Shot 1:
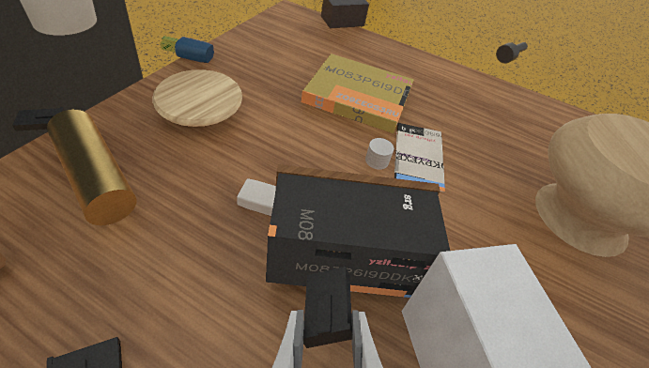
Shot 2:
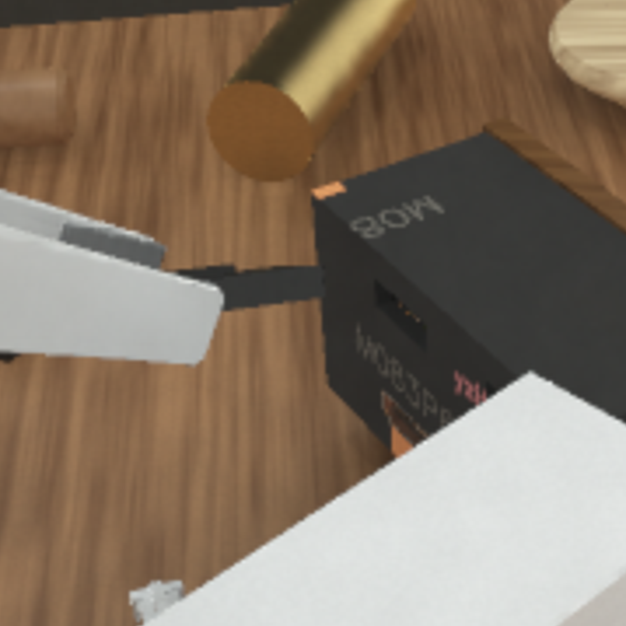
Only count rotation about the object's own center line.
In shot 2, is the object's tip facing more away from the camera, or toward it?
Away

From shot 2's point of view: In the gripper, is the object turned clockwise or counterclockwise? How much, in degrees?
Counterclockwise, 20.1°

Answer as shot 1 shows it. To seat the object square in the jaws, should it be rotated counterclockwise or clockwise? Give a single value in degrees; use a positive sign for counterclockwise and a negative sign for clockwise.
-20.1

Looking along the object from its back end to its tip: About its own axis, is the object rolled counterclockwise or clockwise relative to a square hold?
Counterclockwise

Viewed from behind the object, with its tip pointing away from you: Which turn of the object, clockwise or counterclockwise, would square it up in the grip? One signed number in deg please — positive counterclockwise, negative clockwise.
-20.1
